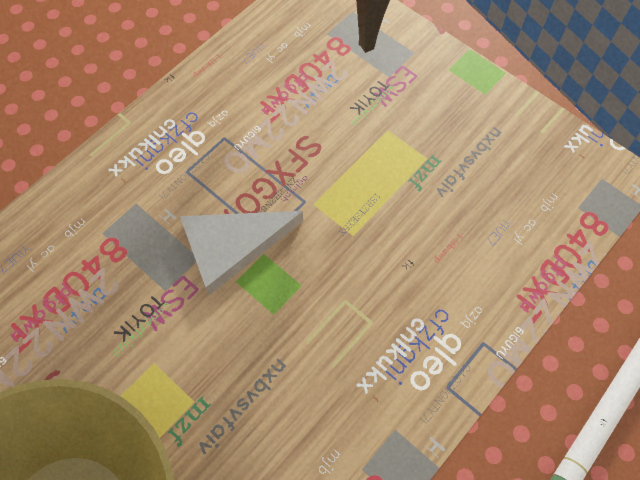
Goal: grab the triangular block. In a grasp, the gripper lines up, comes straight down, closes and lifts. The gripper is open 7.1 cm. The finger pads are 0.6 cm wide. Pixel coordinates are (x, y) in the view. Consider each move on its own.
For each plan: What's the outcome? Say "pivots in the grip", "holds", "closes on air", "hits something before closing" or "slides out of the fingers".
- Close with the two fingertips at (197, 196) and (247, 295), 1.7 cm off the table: closes on air
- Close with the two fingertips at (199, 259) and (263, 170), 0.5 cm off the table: hits something before closing
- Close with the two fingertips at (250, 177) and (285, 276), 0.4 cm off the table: holds
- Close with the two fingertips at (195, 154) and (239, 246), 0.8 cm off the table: hits something before closing
